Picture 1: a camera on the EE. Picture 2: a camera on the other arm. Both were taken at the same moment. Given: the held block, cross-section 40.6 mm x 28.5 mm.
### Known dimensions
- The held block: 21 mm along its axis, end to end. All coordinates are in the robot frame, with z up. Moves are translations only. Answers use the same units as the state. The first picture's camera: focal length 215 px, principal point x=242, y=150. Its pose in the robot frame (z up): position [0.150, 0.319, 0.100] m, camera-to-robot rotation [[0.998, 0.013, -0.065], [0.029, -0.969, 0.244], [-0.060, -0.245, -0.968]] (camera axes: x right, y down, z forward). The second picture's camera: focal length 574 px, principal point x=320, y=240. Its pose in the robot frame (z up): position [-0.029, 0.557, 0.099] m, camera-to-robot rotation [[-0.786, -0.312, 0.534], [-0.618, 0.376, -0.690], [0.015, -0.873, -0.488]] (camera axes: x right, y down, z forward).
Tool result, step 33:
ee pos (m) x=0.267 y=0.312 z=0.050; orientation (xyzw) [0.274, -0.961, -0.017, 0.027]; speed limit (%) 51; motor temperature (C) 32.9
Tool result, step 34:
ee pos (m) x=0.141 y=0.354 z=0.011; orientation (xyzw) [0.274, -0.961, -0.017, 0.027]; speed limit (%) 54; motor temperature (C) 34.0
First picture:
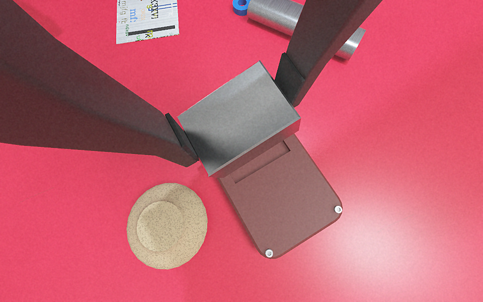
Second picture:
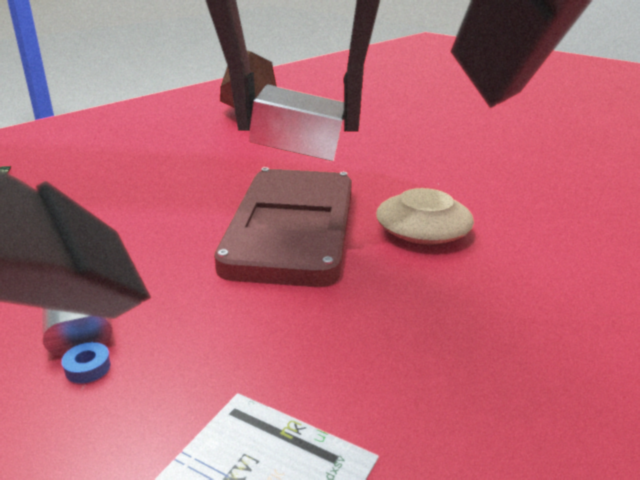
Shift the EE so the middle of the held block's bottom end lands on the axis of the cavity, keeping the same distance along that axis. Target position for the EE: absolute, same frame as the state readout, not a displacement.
x=0.143 y=0.356 z=0.011
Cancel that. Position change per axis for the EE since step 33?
x=-0.126 y=0.042 z=-0.039
